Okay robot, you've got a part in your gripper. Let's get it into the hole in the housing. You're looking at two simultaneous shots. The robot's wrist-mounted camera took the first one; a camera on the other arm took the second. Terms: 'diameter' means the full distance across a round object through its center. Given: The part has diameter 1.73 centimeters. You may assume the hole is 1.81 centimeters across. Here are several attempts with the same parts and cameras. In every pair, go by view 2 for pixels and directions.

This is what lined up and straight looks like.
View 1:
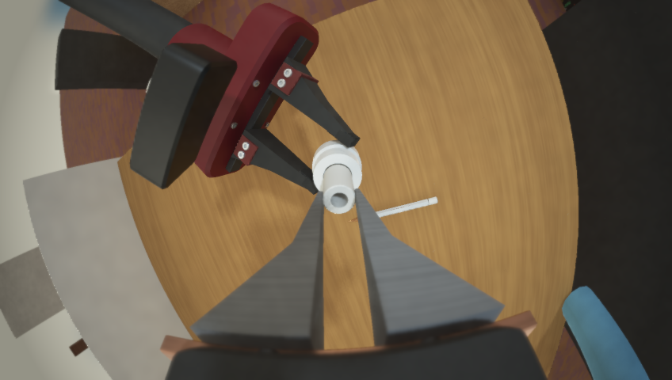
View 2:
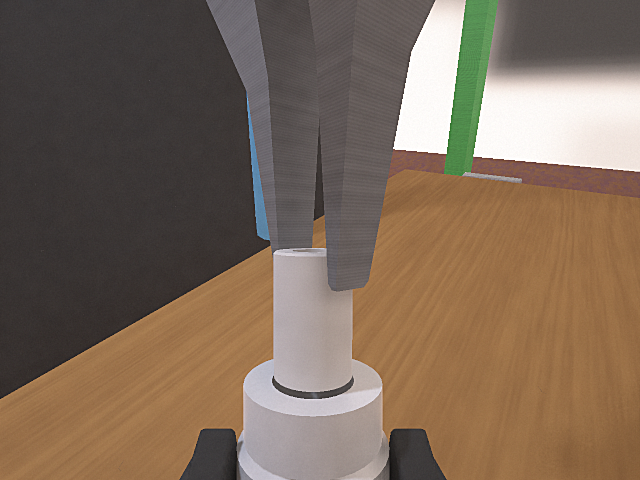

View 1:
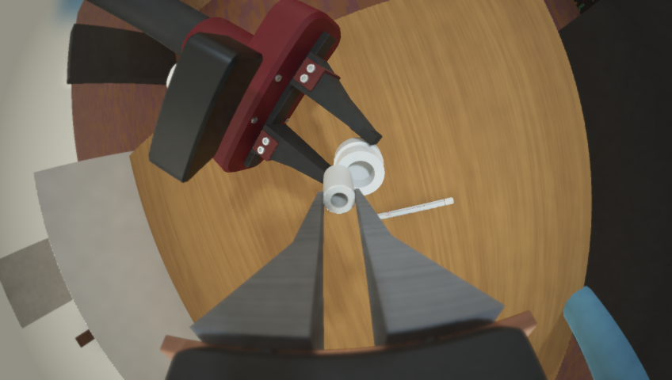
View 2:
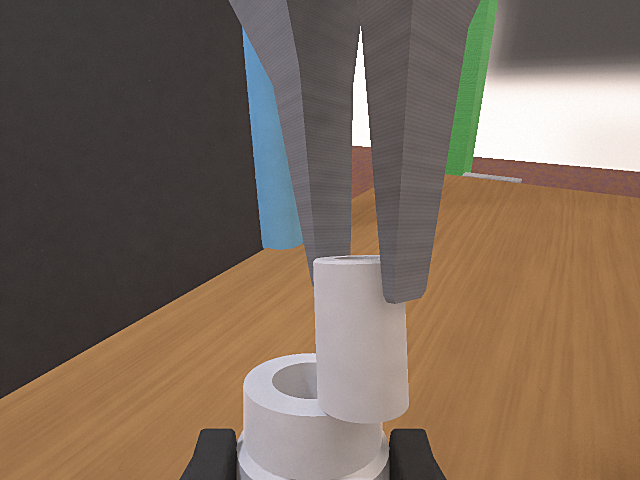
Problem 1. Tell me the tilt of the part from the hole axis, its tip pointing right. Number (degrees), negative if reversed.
2
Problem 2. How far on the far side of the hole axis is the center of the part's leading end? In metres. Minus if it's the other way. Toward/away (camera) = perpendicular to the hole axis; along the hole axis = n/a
-0.0095
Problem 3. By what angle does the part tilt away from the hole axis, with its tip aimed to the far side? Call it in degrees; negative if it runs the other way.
-2
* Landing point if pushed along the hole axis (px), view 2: (362, 402)

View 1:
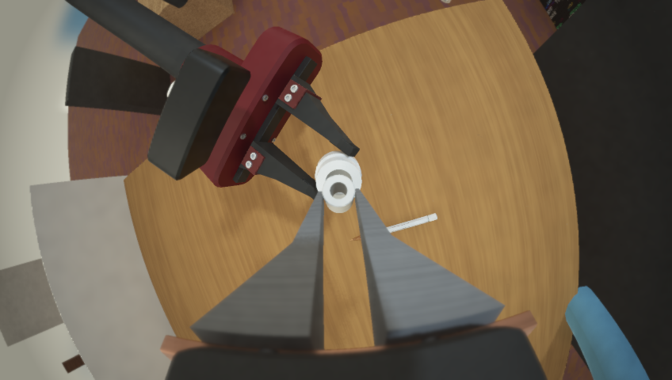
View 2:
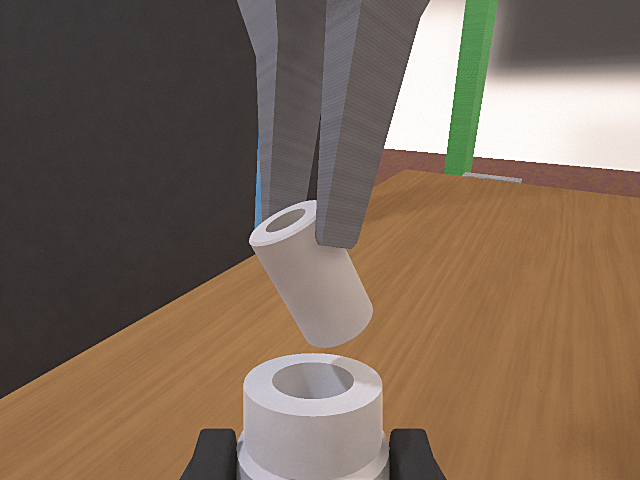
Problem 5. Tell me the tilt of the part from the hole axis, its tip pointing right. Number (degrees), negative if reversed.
24
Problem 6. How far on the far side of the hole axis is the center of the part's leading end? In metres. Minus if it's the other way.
0.0043
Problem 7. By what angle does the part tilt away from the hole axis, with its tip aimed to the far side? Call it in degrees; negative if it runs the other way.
23
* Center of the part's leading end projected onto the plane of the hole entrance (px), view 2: (337, 370)

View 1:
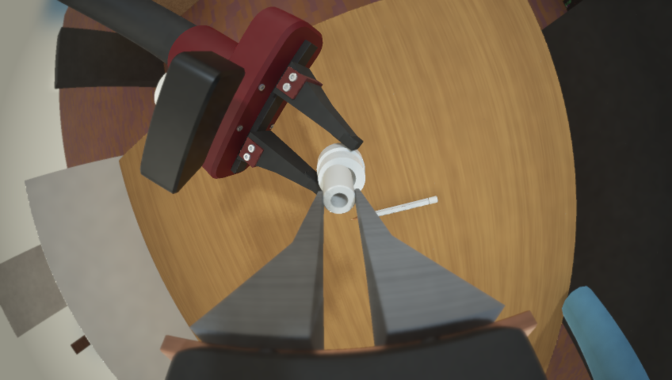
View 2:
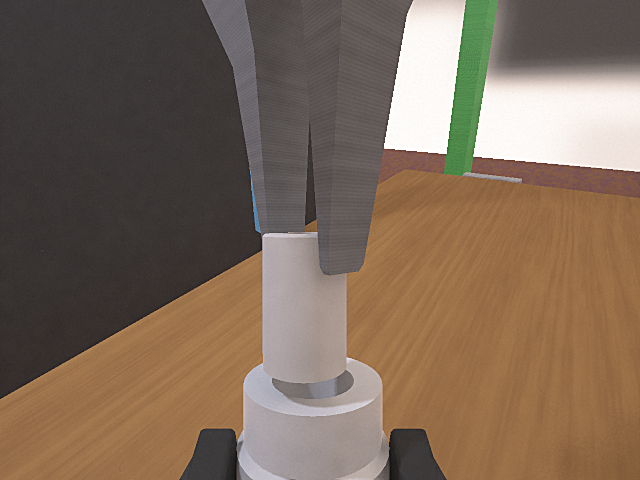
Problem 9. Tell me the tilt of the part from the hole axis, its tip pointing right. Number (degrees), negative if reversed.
0
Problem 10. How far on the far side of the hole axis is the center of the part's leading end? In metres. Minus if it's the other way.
-0.0046
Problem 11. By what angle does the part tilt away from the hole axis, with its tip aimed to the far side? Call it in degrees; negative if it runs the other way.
0
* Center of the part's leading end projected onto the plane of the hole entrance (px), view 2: (304, 388)
